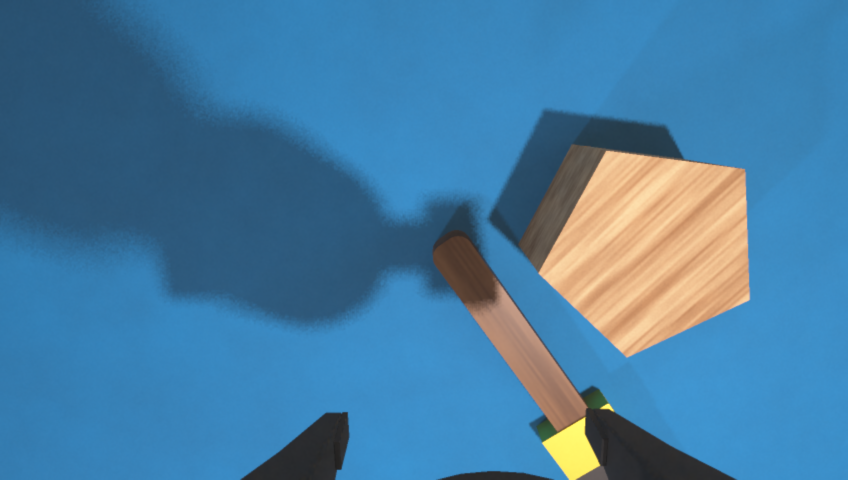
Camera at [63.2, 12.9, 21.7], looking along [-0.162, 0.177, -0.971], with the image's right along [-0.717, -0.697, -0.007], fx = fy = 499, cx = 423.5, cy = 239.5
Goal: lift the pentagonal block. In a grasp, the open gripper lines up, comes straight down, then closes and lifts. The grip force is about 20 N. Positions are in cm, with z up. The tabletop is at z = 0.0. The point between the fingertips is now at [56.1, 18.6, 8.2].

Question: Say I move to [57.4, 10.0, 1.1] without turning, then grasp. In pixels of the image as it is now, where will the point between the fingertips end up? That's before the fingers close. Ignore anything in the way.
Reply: [578, 166]

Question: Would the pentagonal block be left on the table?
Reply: Yes

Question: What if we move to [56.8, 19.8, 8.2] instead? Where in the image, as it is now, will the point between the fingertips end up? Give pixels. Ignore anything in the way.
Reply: [421, 433]

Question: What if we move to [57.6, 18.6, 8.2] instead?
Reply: [430, 391]

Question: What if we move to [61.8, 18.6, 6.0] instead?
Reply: [339, 275]

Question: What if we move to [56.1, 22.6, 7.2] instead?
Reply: [380, 478]

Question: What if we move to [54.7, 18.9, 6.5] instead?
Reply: [481, 423]

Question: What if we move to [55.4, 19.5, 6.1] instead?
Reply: [454, 415]

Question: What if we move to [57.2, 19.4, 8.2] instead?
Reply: [420, 415]
